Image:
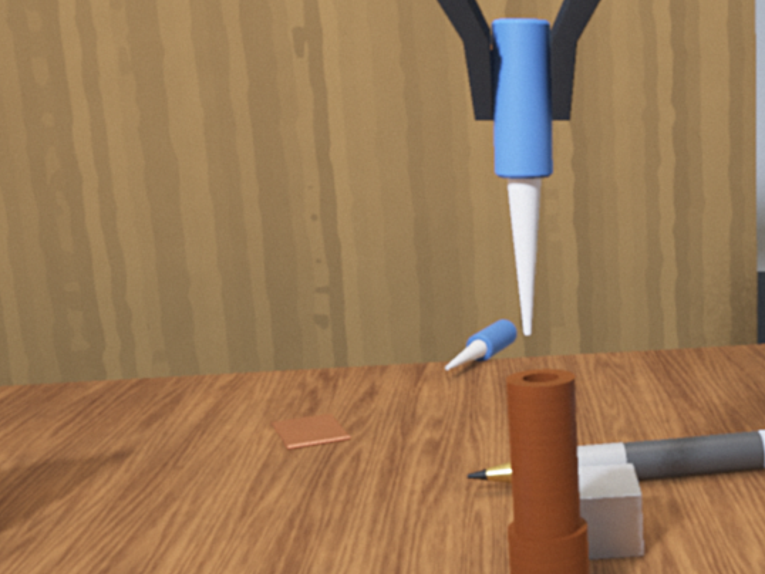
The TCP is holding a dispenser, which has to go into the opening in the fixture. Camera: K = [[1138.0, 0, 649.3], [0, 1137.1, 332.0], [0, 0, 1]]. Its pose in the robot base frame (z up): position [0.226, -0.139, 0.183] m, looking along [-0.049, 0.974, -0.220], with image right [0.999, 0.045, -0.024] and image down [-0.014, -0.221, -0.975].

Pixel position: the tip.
(527, 333)
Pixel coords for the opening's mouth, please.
(540, 377)
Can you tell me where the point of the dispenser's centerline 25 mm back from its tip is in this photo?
(525, 249)
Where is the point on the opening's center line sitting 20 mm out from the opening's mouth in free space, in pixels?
(537, 311)
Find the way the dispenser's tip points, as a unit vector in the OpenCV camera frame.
[0.00, 0.98, 0.22]
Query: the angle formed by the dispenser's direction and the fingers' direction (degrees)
23.0
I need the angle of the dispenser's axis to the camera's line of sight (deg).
77.5
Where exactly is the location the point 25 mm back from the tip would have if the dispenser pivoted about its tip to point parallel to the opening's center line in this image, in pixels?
(523, 249)
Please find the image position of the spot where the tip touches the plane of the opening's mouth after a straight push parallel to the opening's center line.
(529, 376)
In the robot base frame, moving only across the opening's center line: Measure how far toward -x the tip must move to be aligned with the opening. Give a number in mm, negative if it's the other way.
-3
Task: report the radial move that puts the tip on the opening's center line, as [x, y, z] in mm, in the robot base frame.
[3.4, -1.1, 0.0]
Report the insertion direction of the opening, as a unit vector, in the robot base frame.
[0.00, 0.00, -1.00]
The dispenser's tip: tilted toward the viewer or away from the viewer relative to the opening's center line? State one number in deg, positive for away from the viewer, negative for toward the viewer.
-0.1
